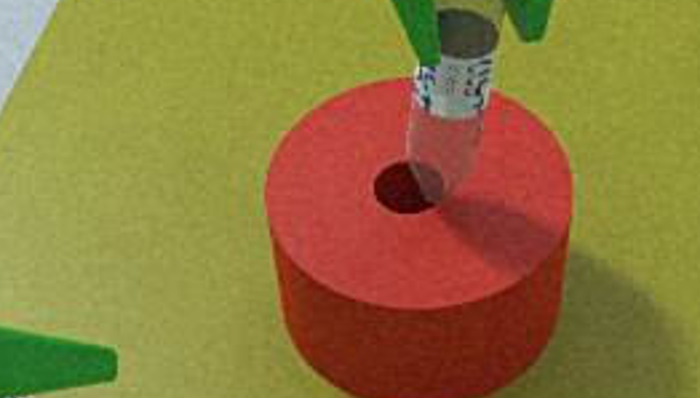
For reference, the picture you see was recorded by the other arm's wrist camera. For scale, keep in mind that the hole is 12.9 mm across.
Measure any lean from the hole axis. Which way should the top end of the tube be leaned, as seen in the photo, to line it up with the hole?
Left
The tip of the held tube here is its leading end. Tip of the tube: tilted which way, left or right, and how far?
6.6° to the left
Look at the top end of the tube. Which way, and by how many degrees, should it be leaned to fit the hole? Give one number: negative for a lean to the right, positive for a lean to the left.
+6.6°
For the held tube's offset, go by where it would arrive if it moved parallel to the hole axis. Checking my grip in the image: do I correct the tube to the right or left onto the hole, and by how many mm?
Left, 4.5 mm
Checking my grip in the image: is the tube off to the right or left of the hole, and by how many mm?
Right, 4.5 mm
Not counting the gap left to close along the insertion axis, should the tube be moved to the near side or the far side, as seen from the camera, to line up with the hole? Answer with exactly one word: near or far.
far
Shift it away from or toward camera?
Away
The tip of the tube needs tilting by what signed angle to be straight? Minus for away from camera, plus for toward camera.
-2.0°
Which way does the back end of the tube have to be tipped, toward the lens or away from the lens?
Toward the lens
